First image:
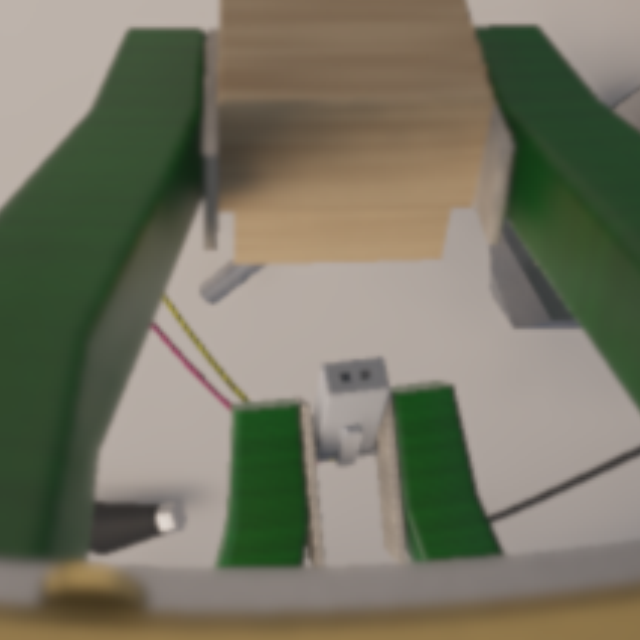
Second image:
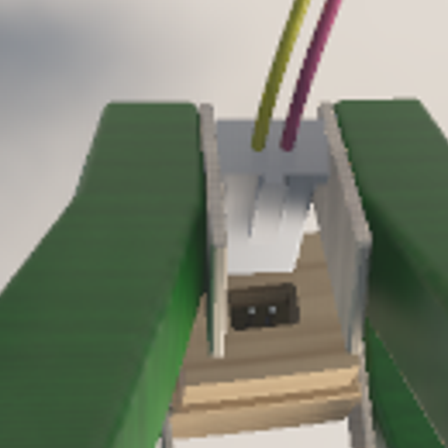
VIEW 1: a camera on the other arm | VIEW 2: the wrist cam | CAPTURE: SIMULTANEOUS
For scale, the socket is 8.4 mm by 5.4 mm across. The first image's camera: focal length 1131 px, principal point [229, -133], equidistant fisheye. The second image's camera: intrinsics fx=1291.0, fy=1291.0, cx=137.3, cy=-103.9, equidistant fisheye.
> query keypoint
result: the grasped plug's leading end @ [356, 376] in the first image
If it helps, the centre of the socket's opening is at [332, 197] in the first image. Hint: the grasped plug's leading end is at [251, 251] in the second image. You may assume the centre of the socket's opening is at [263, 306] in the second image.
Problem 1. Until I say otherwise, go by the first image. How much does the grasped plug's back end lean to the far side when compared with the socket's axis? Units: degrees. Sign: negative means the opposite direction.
5
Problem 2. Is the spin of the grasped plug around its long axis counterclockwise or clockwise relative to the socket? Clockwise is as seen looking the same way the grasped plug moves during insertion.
Clockwise
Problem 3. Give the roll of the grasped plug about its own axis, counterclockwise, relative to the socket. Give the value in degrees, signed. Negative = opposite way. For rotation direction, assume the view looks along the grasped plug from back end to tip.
-6
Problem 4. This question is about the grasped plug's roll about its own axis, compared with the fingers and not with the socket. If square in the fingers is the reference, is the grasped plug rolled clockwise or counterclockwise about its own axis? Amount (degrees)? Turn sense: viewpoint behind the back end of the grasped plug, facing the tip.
0°
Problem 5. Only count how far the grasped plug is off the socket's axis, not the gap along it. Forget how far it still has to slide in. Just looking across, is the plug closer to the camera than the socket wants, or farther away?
closer
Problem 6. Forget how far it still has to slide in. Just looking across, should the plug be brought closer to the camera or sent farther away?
farther away
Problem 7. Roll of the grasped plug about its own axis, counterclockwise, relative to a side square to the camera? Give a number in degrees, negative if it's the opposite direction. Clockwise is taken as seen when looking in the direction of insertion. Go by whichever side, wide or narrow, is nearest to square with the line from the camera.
-21
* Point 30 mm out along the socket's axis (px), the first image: [317, 354]
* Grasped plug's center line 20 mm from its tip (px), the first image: [341, 440]
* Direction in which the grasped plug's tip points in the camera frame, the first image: [0.01, -0.80, -0.60]
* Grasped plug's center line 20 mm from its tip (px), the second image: [271, 148]
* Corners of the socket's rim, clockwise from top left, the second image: [226, 289], [295, 281], [301, 323], [231, 331]
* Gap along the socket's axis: 30 mm
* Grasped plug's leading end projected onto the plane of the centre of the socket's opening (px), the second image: [229, 337]
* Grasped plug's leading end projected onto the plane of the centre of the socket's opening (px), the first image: [378, 221]
